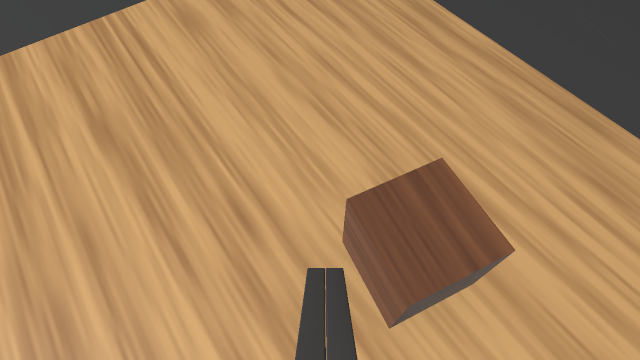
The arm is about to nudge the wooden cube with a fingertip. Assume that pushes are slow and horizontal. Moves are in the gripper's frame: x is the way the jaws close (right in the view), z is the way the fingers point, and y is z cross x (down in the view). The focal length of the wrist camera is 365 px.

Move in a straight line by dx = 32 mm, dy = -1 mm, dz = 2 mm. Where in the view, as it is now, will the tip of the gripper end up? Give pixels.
(410, 279)

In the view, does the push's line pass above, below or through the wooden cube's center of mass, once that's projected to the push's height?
Below it

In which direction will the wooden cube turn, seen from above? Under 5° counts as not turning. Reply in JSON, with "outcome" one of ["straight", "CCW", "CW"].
{"outcome": "CCW"}

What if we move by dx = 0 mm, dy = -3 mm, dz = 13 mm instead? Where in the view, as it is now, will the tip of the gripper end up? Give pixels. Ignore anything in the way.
(325, 259)
